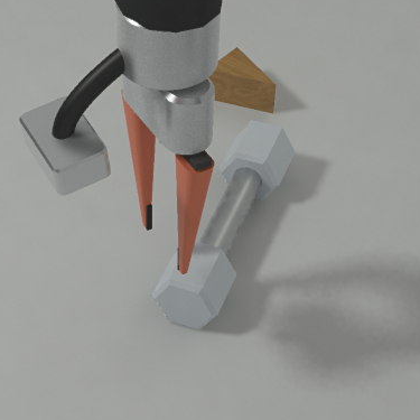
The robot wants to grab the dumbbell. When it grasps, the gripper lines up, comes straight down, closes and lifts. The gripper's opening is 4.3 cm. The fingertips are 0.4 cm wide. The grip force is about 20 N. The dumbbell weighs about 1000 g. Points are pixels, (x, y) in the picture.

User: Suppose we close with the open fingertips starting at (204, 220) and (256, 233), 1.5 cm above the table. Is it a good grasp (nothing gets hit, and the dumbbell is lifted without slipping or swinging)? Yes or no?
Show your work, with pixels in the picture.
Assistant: Way in: clear.
The fingers overlap it by 1.9 cm from their tips.
Width at the pads: 2.3 cm
Once gripped, the pads press on it head-on.
Weight: about 1000 g
Center of mass: (227, 219), 0.1 cm horizontally from the middle of where it's gripped
The pads can hold that.
Answer: Yes
